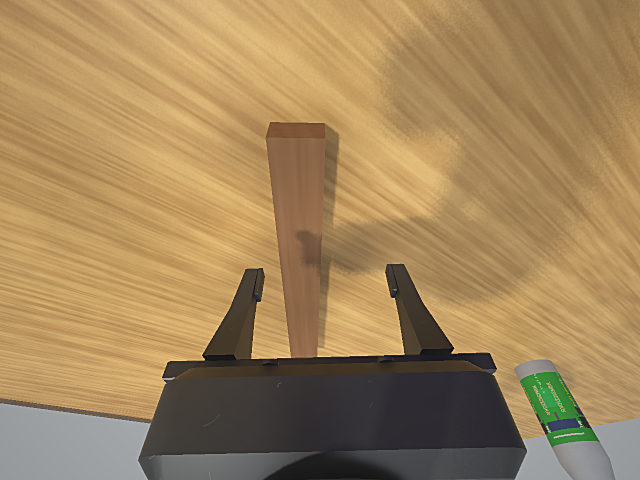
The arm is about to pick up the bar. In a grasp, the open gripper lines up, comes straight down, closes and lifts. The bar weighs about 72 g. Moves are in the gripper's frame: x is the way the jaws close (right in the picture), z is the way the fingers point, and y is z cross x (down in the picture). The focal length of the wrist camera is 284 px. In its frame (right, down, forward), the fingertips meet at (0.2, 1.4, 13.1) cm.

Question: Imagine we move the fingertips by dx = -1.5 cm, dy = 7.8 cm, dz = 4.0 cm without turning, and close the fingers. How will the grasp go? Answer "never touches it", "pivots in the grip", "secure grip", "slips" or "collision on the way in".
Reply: never touches it

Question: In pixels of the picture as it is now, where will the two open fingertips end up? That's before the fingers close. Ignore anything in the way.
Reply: (268, 296) and (342, 294)

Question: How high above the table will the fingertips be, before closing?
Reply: 2.0 cm

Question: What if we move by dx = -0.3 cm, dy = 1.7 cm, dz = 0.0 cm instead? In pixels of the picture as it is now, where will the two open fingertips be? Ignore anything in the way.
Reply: (264, 293) and (376, 289)

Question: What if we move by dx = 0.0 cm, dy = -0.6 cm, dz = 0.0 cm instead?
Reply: (261, 262) and (387, 258)
